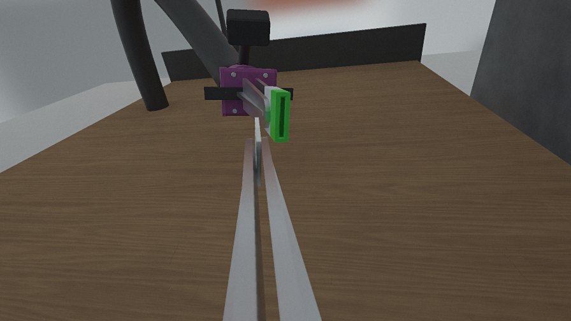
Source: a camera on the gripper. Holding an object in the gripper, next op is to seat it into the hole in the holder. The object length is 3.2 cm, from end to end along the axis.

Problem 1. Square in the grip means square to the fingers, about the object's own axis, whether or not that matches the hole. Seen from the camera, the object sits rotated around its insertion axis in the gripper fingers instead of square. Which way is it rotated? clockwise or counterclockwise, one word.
clockwise
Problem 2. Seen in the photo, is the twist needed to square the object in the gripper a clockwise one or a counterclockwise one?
It's a counterclockwise twist.
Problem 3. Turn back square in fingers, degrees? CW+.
-5°
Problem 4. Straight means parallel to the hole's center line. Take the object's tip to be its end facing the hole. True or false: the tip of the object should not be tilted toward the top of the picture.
True
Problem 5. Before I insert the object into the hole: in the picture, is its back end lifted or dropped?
Dropped
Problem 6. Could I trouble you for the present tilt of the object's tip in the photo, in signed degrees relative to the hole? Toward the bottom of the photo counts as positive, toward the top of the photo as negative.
-7°
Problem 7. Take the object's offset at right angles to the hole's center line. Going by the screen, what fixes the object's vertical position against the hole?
Bring it higher
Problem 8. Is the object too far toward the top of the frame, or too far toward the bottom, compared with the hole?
Too far toward the bottom
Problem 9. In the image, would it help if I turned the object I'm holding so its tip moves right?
No
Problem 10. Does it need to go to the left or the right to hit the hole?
right
